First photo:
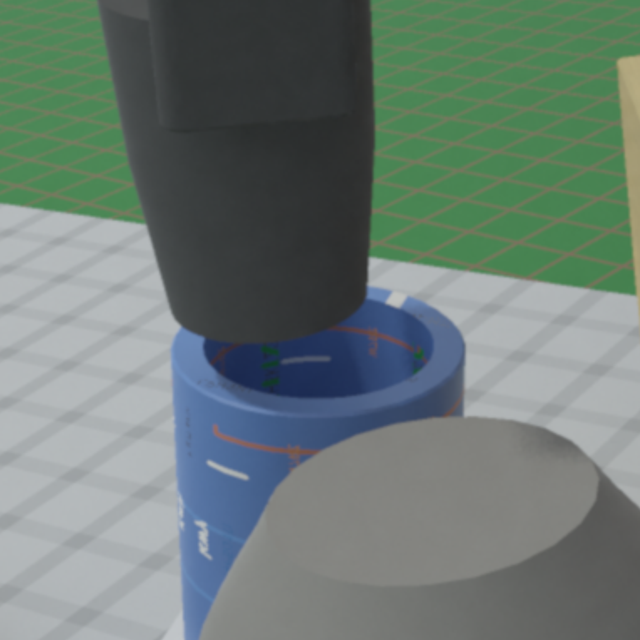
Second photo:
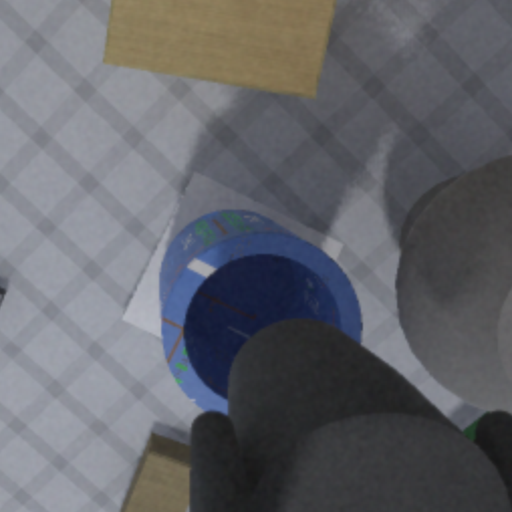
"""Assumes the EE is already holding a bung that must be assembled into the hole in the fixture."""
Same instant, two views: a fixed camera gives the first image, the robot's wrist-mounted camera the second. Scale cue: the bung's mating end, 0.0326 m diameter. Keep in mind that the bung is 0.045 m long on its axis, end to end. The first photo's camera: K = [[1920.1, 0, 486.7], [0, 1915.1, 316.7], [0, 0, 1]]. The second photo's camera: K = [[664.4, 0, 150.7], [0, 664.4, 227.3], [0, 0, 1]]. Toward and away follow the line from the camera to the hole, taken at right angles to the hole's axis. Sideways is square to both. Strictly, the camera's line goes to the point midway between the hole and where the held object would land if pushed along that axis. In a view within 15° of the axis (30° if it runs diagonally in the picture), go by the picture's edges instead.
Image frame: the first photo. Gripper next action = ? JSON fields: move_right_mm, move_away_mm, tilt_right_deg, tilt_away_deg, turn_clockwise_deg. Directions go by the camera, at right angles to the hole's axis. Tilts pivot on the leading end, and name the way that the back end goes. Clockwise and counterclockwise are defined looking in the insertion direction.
{"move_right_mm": 6.8, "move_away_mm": 6.1, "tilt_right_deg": 5, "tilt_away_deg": 1, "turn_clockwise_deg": 0}
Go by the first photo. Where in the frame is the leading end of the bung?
(269, 296)
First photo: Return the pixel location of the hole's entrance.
(319, 343)
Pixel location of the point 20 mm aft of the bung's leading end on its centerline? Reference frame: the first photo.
(254, 162)
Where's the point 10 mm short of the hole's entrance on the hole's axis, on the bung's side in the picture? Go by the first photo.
(318, 280)
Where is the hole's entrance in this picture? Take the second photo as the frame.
(262, 331)
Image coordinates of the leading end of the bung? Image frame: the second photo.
(297, 384)
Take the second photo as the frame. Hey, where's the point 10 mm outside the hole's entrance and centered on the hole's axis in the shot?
(271, 346)
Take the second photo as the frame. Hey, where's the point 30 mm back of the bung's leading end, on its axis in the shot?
(342, 470)
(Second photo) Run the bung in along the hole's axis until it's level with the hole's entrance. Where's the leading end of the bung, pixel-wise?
(286, 366)
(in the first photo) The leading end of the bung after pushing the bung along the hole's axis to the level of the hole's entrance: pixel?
(270, 364)
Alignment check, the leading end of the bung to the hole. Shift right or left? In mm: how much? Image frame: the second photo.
Left, 1 mm
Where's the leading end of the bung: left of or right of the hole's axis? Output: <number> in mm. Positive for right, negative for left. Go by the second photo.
1
